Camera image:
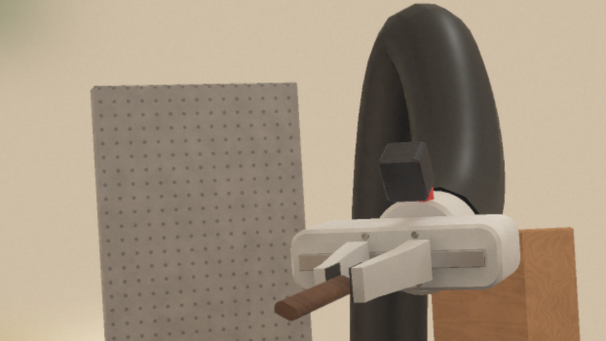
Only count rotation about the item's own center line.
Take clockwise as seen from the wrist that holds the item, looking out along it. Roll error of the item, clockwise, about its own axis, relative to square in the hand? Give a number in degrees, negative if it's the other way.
-28
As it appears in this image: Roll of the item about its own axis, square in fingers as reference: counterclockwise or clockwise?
Clockwise
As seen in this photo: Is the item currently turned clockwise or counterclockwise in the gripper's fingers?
Clockwise
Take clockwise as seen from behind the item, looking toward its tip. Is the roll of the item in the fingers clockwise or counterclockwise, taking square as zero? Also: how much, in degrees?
Counterclockwise, 28 degrees
